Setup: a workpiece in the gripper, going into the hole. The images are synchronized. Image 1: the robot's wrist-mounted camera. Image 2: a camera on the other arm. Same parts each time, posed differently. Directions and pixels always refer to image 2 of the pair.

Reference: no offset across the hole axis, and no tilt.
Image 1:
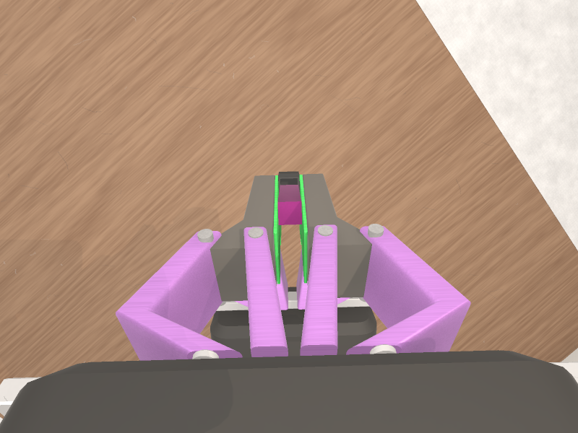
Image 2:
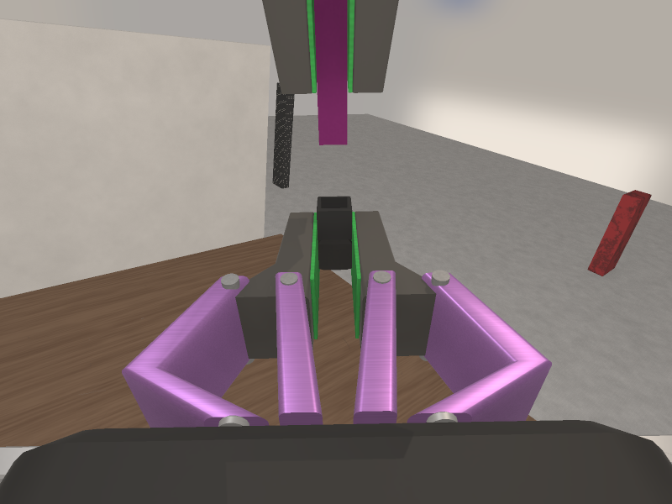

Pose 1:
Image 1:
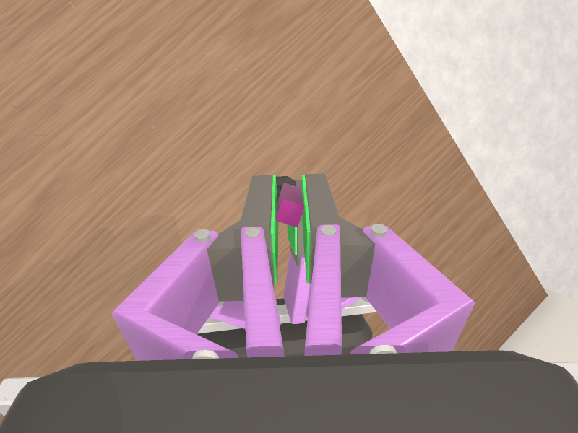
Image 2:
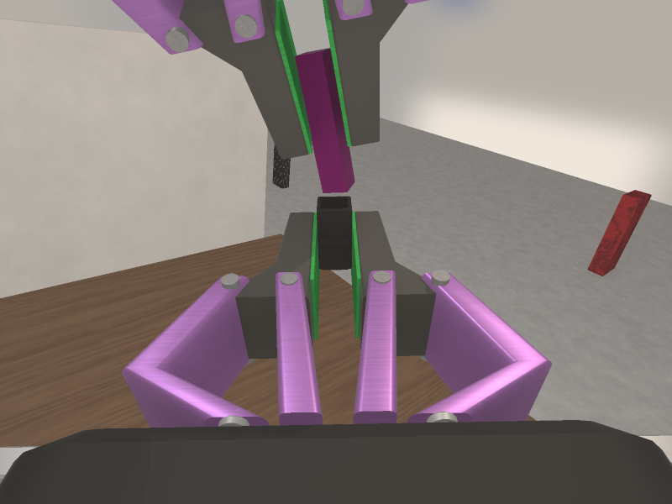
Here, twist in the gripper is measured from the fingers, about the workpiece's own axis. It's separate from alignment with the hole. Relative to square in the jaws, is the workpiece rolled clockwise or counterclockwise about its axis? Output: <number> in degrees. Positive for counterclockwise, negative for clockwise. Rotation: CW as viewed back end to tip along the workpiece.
-20.4
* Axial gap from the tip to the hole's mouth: 5 mm

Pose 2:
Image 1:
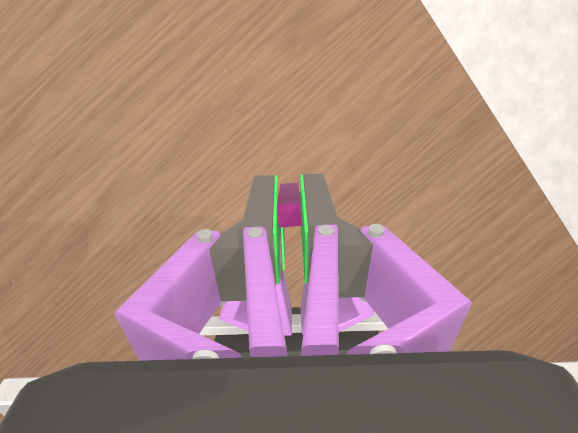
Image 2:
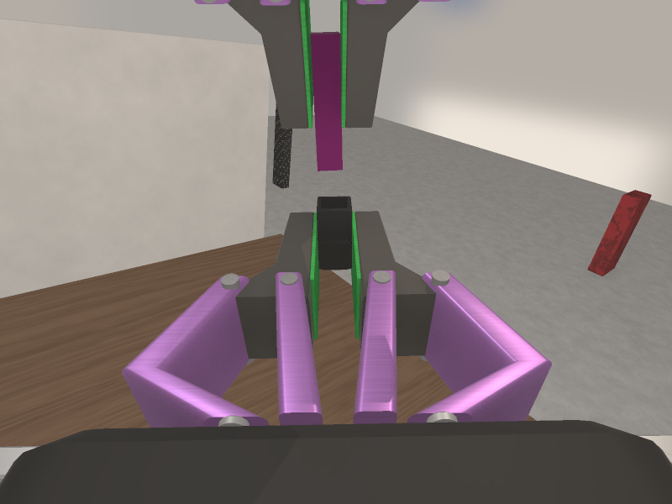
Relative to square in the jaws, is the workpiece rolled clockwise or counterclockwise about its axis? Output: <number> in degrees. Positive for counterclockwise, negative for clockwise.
+3.4
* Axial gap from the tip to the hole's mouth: 9 mm

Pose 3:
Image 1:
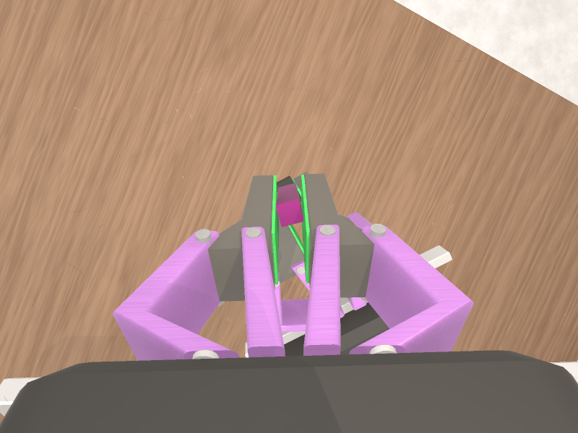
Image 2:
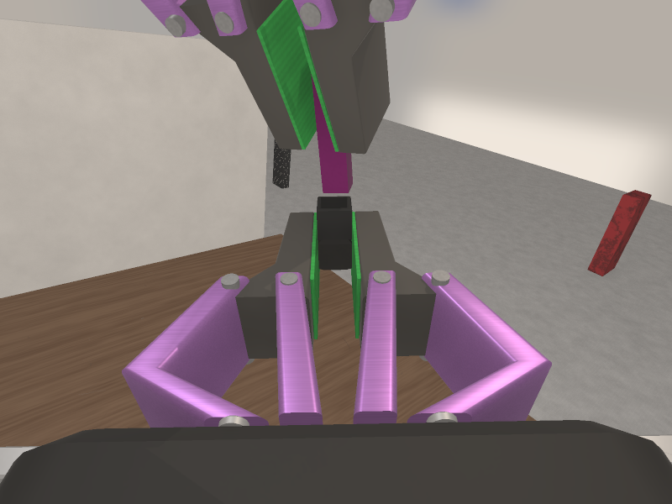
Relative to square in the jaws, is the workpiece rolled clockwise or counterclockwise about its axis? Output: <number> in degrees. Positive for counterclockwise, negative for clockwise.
+13.5
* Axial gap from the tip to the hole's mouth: 5 mm
